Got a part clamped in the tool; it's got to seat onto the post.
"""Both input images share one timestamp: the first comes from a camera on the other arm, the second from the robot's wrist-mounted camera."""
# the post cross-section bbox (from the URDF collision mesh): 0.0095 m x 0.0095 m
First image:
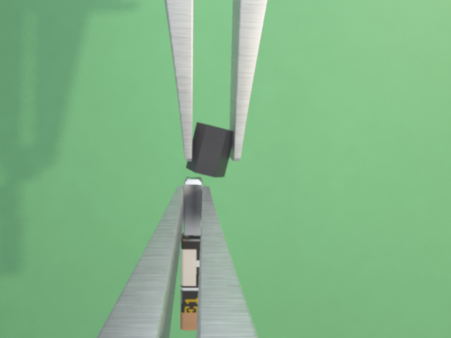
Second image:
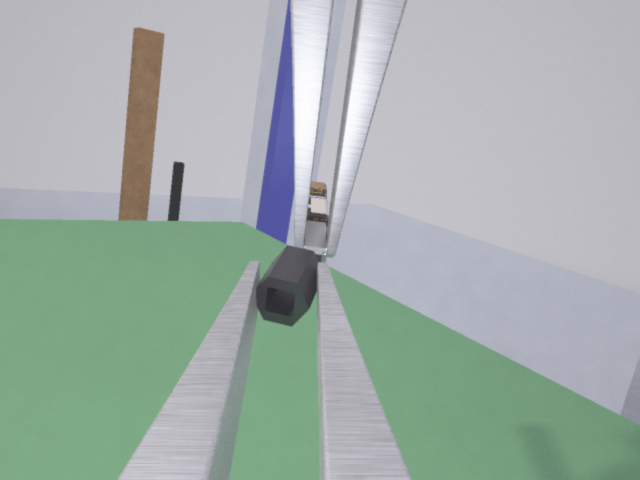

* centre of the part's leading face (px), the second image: x=298, y=268
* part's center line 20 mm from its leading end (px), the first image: x=214, y=135
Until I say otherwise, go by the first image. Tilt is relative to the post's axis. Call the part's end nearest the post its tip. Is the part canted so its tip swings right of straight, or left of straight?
Left
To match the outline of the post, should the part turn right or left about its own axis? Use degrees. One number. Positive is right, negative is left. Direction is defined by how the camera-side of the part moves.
0
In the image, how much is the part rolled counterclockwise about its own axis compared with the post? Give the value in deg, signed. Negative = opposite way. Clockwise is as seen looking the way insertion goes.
0
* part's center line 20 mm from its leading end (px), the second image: x=283, y=295
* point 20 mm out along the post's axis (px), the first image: x=194, y=139
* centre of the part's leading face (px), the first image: x=205, y=172
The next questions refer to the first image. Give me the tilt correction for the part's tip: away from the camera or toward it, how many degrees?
Away from the camera, 4°
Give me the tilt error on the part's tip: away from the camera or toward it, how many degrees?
Toward the camera, 4°
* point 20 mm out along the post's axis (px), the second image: x=314, y=285
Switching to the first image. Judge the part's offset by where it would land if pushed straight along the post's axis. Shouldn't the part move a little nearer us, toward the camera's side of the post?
Yes
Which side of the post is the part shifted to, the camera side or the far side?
The far side, 2.7 mm.
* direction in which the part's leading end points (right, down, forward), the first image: [-0.24, 0.96, 0.11]
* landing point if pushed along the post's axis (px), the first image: x=204, y=177
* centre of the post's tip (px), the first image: x=193, y=178
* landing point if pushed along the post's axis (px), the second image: x=298, y=265
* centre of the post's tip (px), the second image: x=314, y=260
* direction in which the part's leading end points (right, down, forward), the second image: [0.21, -0.43, 0.88]
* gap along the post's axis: 2.3 mm
